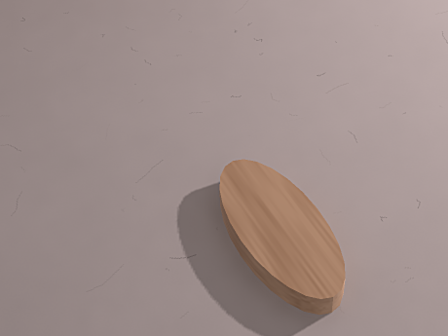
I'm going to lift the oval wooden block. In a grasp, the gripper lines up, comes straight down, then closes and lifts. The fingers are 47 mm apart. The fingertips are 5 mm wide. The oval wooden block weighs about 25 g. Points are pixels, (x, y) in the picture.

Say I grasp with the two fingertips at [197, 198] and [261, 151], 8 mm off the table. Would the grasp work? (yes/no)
no
